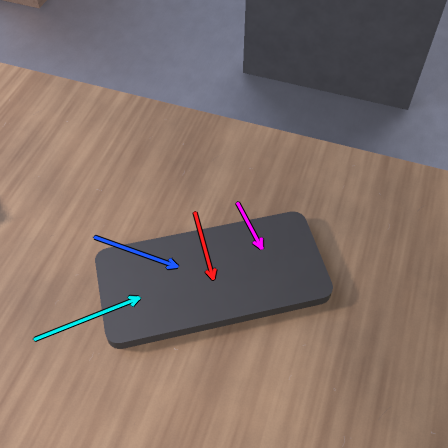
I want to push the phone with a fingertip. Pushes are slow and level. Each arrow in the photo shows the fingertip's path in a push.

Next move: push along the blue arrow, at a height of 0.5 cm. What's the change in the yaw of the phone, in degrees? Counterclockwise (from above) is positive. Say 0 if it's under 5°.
16
